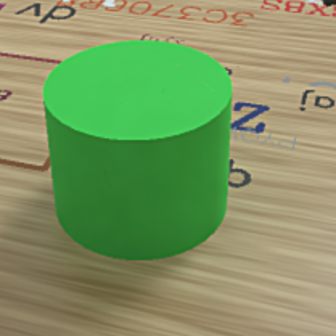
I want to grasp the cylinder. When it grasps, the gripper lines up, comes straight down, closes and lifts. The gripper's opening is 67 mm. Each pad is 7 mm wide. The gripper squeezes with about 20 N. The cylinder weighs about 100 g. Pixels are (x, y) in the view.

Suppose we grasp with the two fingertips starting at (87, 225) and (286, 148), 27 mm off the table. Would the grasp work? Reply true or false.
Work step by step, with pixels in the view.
Way in: clear.
The fingers overlap it by 18 mm from their tips.
They only catch its edge, so the first finger pushes it aside.
Answer: false
